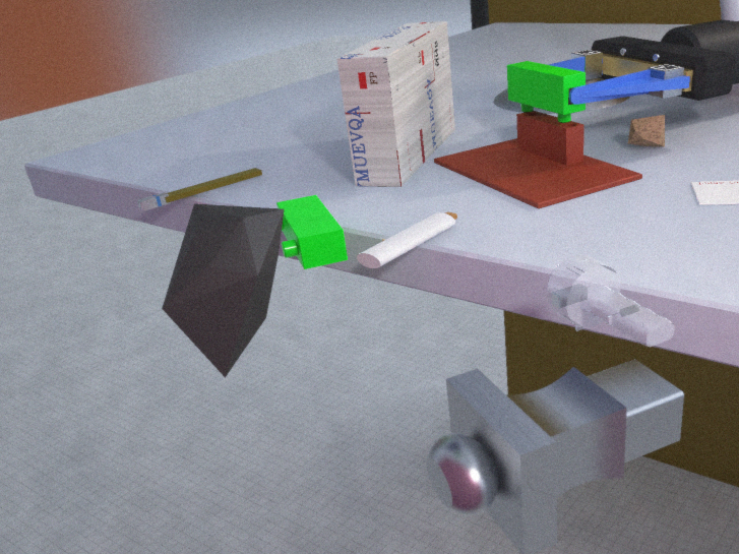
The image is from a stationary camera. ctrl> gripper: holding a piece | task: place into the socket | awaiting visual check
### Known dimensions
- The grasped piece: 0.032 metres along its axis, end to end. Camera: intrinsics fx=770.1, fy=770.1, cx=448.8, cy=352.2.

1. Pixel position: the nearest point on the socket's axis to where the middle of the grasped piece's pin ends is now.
[548, 118]
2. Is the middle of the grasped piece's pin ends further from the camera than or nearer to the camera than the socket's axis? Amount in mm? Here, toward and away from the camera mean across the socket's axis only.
Can't tell exactly from this view: probably between 5.0 mm further and 17.0 mm further. I'd look again from closer, or from another side.
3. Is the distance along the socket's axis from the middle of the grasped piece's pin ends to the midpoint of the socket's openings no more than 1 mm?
yes
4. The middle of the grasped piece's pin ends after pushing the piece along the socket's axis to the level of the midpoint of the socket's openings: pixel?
[545, 116]
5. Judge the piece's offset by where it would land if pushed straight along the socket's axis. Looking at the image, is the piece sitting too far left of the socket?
Yes
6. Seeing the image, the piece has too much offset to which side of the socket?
The left
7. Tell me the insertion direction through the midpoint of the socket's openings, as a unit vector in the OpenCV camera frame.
[0.08, 0.86, 0.50]
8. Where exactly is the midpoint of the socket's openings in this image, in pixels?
[549, 119]
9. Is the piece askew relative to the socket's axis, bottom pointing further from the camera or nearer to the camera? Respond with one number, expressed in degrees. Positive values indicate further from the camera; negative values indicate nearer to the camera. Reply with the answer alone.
0
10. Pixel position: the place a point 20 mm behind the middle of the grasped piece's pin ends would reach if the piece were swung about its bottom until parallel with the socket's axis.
[544, 86]
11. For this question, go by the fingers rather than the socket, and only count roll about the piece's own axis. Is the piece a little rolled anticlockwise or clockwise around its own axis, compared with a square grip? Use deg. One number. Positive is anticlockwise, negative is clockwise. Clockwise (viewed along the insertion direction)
0
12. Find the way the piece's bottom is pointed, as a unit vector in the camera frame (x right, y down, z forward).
[0.08, 0.86, 0.50]
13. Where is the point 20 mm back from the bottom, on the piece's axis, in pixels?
[544, 86]
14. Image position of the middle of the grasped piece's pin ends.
[545, 116]
